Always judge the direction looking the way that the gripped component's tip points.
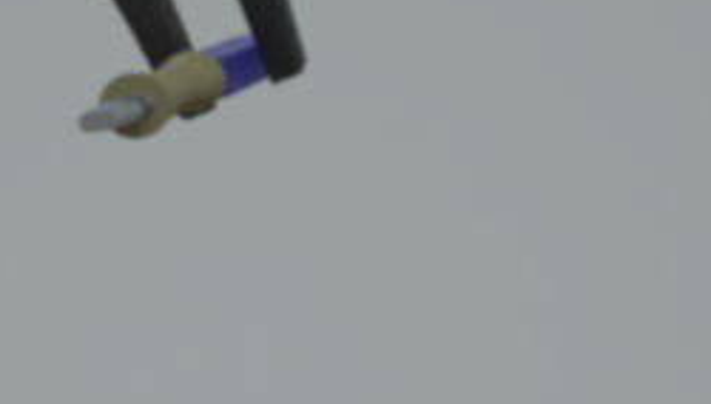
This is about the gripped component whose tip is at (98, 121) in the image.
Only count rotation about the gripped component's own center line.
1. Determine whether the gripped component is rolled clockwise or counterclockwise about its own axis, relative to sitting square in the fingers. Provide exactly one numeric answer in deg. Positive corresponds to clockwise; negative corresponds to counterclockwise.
-15
